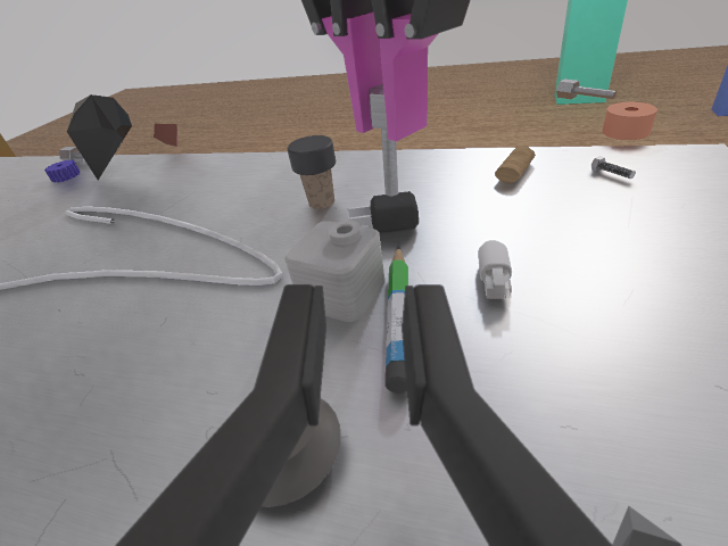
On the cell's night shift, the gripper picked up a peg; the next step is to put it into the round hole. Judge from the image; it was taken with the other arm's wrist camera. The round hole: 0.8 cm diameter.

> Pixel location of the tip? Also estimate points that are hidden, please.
(391, 192)
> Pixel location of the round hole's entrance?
(344, 228)
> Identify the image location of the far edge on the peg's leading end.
(391, 189)
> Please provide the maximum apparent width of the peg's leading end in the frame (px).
13
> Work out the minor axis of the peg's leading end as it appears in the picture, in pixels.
7
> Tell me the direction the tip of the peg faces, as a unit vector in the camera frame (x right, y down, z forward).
[0.09, 0.76, 0.64]
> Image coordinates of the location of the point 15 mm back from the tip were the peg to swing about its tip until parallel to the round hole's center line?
(389, 166)
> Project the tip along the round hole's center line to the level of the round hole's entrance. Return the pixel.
(392, 199)
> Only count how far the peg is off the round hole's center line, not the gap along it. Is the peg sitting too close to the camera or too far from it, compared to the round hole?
Too far
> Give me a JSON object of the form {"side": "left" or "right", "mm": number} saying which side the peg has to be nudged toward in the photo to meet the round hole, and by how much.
{"side": "left", "mm": 26.9}
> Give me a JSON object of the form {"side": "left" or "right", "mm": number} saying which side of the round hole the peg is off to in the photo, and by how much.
{"side": "right", "mm": 26.9}
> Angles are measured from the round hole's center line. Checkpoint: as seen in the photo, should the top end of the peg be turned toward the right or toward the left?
left
